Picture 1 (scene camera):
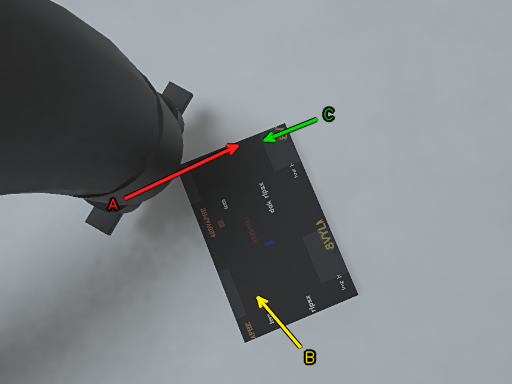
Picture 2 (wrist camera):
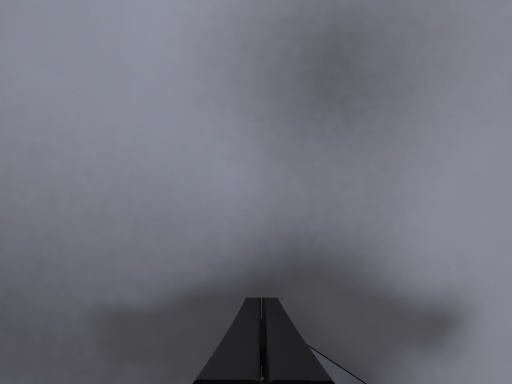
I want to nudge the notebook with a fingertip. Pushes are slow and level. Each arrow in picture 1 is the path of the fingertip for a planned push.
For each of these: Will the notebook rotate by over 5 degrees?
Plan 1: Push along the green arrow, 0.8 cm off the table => Yes.
